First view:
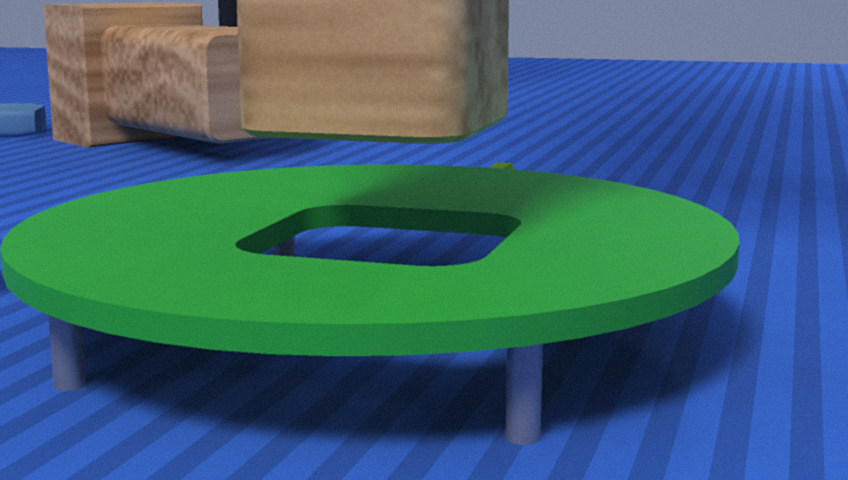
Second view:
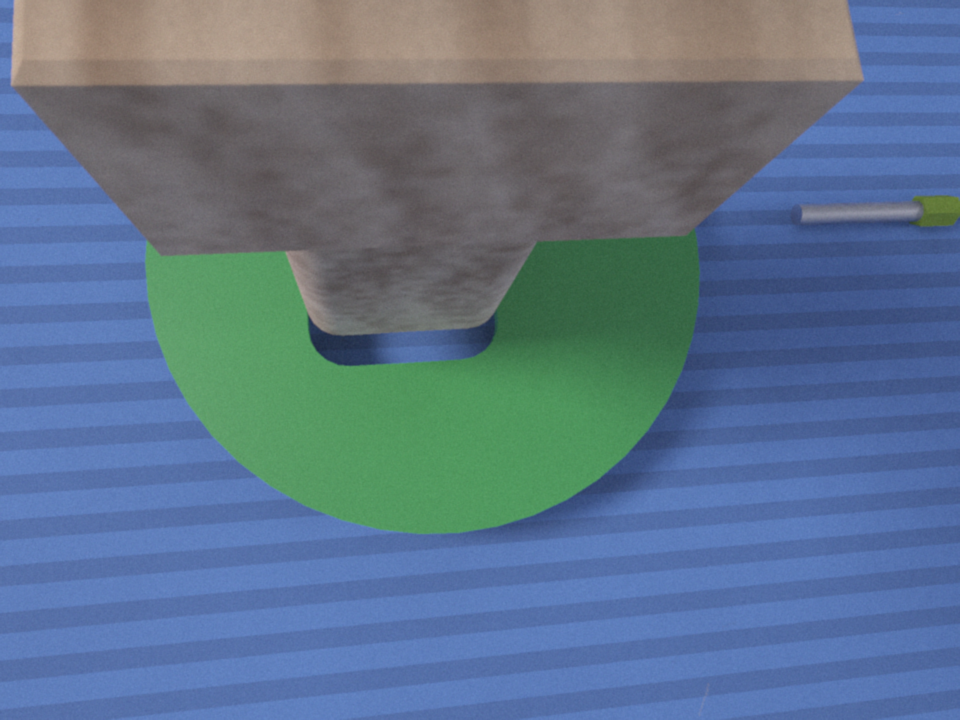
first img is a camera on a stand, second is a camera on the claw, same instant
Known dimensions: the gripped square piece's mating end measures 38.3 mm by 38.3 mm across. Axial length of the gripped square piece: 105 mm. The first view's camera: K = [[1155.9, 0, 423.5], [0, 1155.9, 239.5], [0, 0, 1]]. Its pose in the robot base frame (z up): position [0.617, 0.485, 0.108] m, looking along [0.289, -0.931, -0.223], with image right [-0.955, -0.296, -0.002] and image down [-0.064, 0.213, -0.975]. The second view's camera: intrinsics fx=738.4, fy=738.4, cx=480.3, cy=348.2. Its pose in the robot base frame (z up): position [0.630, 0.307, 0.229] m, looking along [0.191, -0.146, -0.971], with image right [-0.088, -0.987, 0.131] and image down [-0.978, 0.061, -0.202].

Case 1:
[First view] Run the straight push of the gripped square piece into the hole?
Yes. It's lined up and straight, so guide it straight in.
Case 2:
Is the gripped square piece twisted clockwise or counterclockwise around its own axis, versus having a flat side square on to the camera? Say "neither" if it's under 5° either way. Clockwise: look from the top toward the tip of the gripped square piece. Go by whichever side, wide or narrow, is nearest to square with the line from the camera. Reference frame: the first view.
clockwise
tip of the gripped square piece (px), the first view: (380, 126)
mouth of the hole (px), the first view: (384, 231)
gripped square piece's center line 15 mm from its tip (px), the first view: (379, 37)
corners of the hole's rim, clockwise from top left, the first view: (215, 250), (316, 202), (531, 215), (471, 269)
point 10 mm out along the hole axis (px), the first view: (383, 175)
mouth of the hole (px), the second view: (400, 271)
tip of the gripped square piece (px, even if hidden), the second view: (399, 242)
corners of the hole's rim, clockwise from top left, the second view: (301, 186), (484, 181), (501, 356), (309, 368)
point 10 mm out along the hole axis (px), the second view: (402, 257)
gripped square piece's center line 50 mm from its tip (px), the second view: (409, 120)
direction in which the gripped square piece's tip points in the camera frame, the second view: [-0.13, 0.20, 0.97]
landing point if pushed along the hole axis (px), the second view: (397, 269)
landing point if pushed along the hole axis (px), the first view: (381, 232)
